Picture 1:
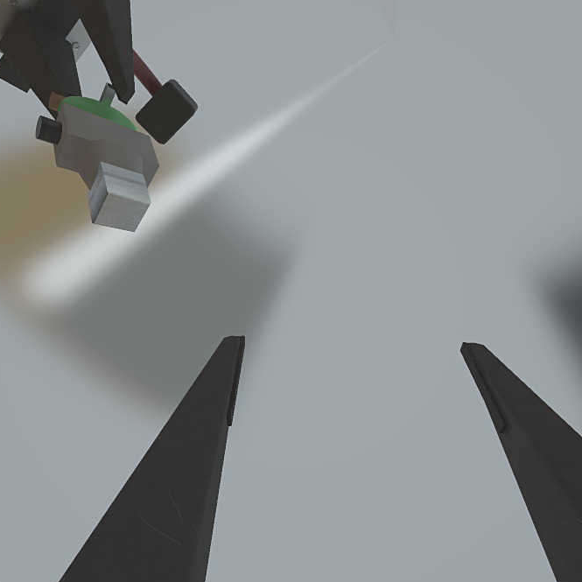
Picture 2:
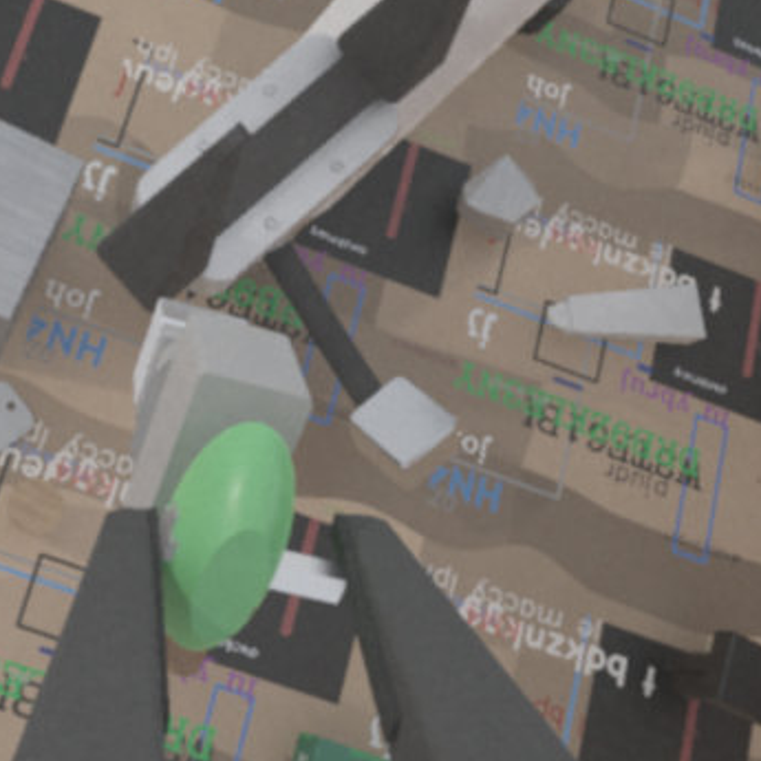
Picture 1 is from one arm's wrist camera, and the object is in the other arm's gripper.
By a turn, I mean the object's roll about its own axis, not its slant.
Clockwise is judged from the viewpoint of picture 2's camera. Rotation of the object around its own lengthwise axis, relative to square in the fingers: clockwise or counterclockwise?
clockwise
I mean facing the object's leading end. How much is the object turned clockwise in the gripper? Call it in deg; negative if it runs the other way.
-14
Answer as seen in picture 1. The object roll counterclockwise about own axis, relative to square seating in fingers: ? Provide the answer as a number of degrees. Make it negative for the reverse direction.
+14
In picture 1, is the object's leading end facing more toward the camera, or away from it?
toward
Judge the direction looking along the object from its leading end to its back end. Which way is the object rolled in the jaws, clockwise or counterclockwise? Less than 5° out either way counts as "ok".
counterclockwise
